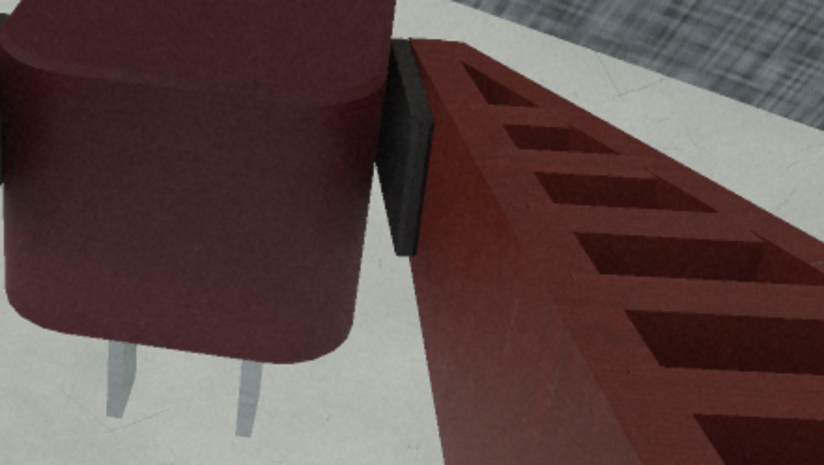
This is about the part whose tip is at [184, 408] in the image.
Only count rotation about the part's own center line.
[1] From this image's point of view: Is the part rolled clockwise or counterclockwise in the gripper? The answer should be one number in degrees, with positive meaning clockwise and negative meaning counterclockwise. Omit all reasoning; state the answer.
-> 8.4
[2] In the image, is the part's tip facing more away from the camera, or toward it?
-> away
